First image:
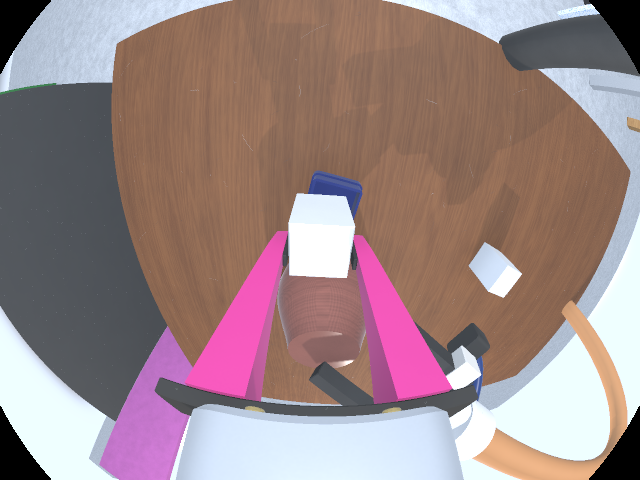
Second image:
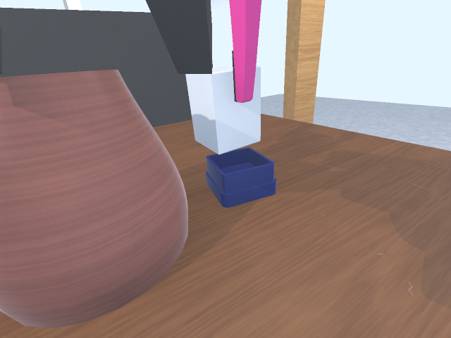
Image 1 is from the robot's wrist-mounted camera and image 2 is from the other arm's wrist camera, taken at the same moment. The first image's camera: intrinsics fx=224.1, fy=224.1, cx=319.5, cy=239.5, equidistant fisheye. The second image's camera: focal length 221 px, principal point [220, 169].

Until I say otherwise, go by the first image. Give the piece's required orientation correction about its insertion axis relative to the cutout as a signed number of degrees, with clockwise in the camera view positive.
11°

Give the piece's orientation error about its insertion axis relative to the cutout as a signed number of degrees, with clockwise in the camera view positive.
-11°

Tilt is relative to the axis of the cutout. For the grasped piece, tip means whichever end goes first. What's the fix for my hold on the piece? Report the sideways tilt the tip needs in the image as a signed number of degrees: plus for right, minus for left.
2°

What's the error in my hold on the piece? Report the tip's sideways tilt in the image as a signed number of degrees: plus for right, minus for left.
-2°

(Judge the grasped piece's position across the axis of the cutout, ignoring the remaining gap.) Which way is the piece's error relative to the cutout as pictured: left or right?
Left

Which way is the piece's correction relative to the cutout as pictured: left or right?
Right

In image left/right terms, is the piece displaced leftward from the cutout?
Yes

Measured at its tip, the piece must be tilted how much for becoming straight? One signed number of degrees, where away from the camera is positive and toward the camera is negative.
+2°

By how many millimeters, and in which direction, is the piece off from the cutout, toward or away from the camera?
3.3 mm away from the camera

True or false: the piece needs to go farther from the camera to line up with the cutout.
False

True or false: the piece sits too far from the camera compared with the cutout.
True
